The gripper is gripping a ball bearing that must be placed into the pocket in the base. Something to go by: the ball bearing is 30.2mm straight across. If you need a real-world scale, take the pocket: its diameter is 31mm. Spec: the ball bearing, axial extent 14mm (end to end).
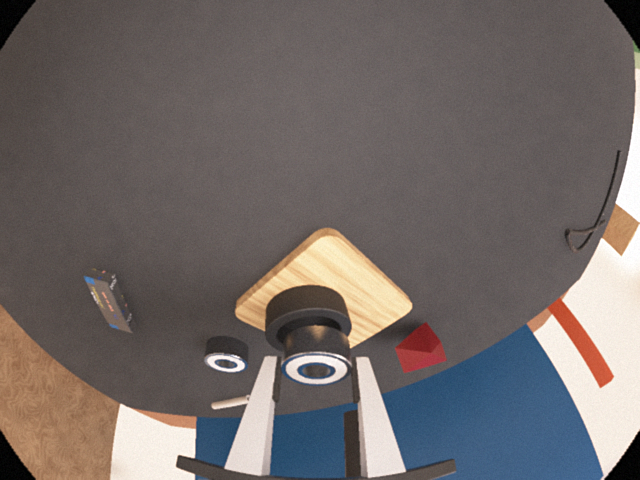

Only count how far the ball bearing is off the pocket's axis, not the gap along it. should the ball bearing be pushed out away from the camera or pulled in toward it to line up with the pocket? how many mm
pushed out away from the camera, 2.9 mm
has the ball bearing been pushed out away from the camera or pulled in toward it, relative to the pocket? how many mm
pulled in toward the camera, 2.9 mm
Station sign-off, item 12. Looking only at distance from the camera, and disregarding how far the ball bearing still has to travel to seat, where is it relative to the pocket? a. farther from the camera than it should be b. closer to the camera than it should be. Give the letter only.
b
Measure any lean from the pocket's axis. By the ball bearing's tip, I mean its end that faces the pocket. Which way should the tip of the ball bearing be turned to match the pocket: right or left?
Left
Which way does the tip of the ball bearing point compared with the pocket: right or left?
Right
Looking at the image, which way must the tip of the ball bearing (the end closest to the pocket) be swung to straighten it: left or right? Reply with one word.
left
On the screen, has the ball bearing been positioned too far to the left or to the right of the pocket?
It has been positioned too far to the right.
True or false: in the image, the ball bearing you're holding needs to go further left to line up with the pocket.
True
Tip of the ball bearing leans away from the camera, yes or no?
Yes
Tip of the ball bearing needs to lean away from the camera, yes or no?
No
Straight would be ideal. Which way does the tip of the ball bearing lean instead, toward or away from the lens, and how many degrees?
Away from the lens, 7°
